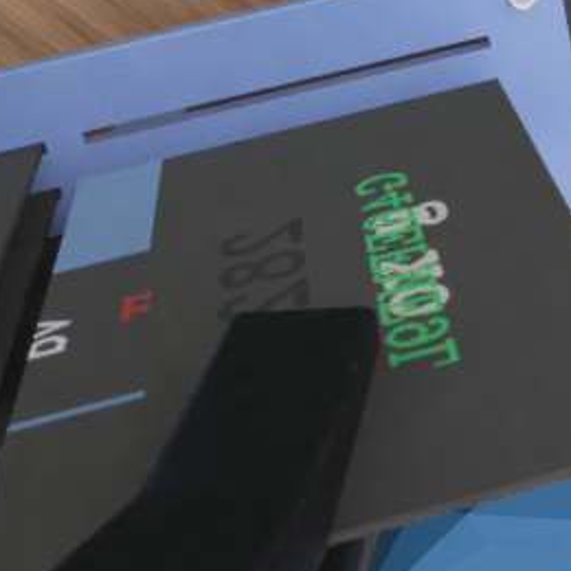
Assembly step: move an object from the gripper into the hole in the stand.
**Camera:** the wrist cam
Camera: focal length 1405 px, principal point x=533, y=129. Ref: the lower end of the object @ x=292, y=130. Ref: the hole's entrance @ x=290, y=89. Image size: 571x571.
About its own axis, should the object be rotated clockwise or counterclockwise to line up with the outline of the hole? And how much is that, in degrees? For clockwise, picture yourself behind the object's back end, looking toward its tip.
0°
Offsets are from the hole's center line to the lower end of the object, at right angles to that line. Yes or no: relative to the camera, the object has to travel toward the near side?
Yes
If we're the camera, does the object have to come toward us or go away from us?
toward us
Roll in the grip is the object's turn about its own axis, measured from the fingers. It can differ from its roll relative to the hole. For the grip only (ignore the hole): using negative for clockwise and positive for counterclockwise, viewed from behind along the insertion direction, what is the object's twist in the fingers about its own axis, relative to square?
6°
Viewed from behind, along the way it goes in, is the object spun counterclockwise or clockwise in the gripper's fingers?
counterclockwise
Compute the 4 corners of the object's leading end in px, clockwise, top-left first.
x=90, y=176, x=486, y=79, x=488, y=86, x=93, y=182
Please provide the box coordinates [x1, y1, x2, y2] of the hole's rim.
[86, 36, 487, 143]
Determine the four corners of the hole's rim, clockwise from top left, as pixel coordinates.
x=86, y=131, x=484, y=36, x=487, y=48, x=90, y=143
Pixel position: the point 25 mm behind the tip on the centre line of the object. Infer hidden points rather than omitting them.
x=300, y=206
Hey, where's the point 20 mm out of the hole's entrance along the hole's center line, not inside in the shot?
x=294, y=141
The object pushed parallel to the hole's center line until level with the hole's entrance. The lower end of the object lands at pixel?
x=290, y=107
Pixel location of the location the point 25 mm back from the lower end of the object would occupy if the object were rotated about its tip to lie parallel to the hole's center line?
x=299, y=207
